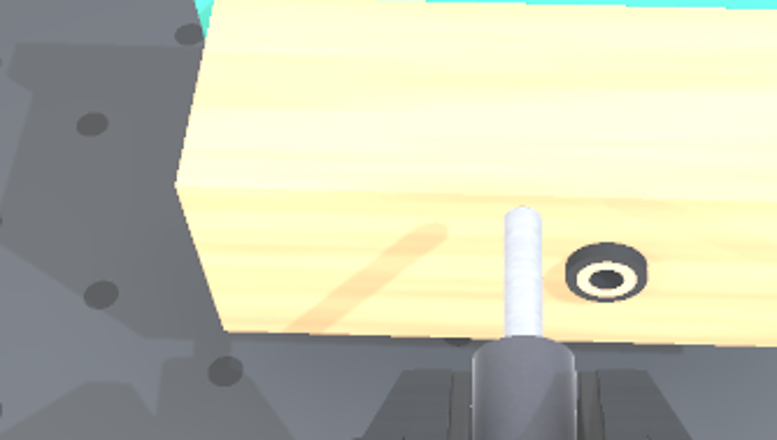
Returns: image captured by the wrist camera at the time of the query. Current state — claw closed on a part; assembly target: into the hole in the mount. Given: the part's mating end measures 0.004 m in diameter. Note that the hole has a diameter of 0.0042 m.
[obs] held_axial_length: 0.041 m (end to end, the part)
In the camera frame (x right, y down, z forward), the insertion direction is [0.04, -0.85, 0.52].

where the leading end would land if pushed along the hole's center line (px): [523, 177]
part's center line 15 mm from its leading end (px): [523, 335]

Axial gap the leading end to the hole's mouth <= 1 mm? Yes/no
no

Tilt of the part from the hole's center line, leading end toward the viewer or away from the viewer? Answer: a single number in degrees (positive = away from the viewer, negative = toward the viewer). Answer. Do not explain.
-1

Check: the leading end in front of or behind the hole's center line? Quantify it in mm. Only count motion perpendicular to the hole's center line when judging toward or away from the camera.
in front, 18.9 mm

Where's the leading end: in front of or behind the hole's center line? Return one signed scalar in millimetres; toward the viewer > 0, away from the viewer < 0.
18.9

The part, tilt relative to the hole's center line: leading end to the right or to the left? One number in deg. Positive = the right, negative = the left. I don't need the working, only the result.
-2
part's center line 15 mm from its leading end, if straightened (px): [518, 334]
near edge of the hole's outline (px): [607, 269]
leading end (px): [522, 214]
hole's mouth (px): [606, 279]
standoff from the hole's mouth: 5.0 mm

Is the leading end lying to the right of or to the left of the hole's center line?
left

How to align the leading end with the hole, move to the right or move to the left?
right
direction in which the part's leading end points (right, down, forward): [0.00, -0.86, 0.51]
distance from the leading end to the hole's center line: 21.1 mm
